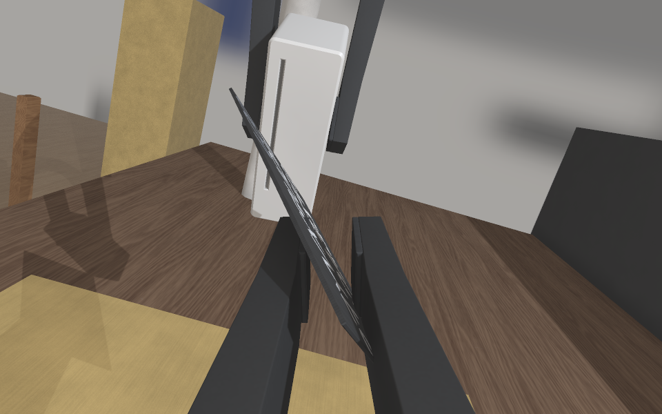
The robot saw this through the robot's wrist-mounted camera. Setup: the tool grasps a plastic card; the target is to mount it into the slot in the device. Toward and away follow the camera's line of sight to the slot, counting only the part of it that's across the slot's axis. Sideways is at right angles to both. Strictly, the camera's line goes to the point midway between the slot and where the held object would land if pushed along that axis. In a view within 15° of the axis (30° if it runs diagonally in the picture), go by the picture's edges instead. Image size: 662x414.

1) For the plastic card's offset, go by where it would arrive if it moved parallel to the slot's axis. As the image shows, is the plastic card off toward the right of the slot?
Yes
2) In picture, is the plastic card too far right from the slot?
Yes
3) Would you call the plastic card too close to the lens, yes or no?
Yes
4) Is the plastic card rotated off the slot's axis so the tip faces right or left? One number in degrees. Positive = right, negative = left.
-26
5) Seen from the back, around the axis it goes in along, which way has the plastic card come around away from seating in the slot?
Counterclockwise
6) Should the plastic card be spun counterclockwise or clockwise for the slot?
Clockwise
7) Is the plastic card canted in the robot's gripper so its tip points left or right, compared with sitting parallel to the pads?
Left
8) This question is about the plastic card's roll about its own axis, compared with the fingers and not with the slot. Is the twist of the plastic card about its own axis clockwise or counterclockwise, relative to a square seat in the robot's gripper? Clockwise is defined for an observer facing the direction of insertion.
Counterclockwise
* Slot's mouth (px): (273, 131)
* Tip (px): (271, 151)
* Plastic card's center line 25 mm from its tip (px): (294, 195)
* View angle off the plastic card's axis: 36°
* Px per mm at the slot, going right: 2.7
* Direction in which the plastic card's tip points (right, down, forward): [-0.37, -0.62, 0.69]
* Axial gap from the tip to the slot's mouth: 19.4 mm
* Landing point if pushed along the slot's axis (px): (281, 126)
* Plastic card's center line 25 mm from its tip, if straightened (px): (255, 193)
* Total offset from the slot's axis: 3.6 mm
